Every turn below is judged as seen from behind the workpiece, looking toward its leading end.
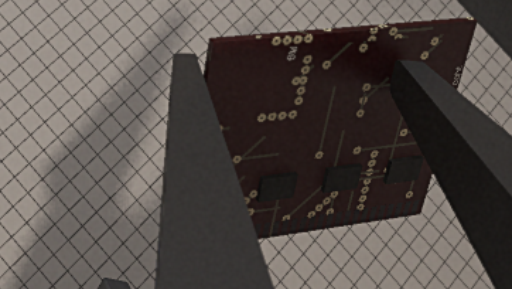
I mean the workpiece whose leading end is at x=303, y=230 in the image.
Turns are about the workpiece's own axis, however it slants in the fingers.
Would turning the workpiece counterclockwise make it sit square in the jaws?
No
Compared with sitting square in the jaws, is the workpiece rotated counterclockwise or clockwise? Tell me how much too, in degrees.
17° counterclockwise
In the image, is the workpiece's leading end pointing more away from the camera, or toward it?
Away
